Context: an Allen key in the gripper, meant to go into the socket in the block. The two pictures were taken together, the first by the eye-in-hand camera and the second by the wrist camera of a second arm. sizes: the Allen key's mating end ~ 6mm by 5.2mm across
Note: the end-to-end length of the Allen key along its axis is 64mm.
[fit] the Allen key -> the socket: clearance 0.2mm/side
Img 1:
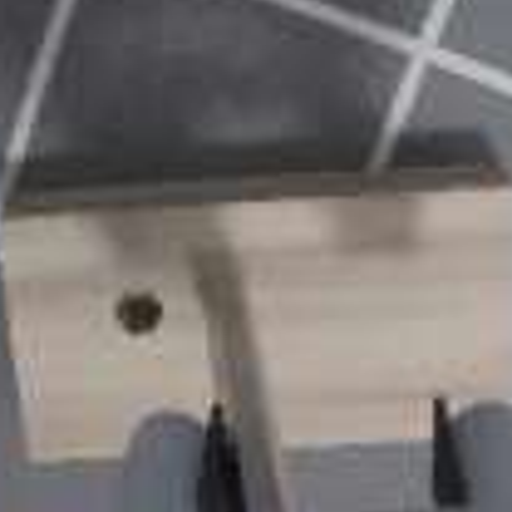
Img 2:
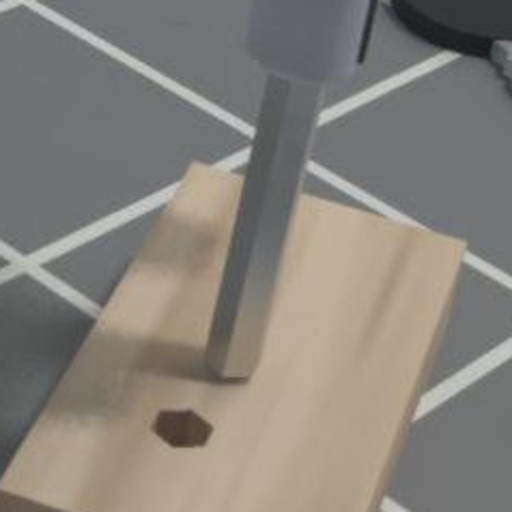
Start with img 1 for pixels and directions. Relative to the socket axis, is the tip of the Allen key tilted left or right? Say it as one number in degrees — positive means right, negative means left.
-6
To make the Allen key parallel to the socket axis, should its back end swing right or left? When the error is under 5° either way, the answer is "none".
left
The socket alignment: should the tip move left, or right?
left
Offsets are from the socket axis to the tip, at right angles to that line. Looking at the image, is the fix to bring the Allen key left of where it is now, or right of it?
The fix is to bring it left.
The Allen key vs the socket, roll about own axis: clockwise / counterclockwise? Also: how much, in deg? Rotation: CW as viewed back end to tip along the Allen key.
clockwise, 2°
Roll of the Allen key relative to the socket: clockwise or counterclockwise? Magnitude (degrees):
clockwise, 2°
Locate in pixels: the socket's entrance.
x=138, y=312
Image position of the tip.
x=229, y=320
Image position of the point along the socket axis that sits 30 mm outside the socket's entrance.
x=102, y=403
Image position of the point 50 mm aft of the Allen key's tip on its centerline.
x=260, y=499
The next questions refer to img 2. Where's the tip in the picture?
x=230, y=366
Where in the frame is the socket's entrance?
x=182, y=428
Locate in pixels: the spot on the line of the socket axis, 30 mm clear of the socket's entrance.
x=232, y=170
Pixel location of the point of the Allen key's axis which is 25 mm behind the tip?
x=281, y=146
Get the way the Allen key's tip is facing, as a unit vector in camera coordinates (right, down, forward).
[-0.18, 0.90, 0.41]
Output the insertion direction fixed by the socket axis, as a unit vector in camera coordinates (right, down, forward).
[-0.14, 0.85, 0.50]
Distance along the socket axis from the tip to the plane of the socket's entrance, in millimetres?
0.4 mm
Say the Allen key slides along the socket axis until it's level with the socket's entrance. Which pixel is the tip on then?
x=229, y=369
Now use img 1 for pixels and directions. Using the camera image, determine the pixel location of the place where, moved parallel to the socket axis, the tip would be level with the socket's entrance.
x=230, y=319
